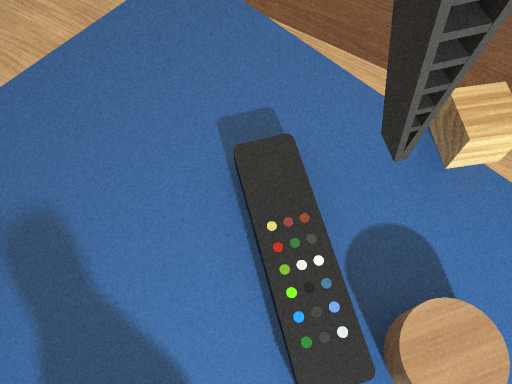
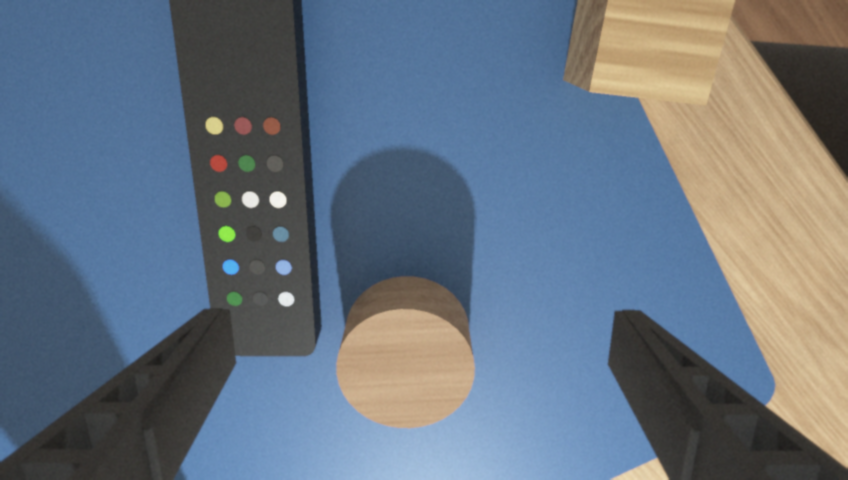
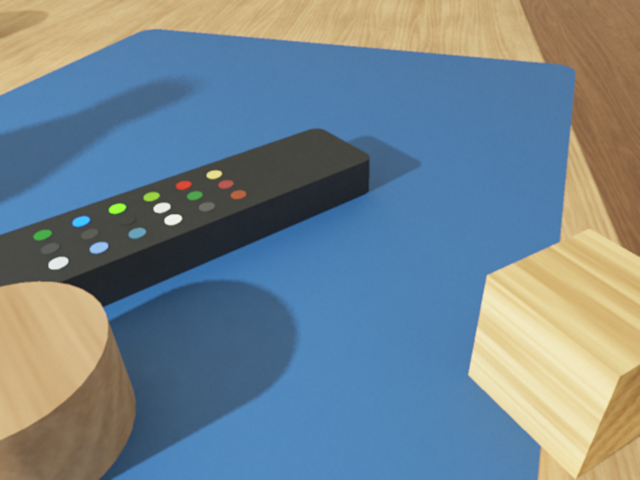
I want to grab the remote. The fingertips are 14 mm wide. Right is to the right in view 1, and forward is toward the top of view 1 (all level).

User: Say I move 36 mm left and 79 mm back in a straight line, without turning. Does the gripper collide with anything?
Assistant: No.
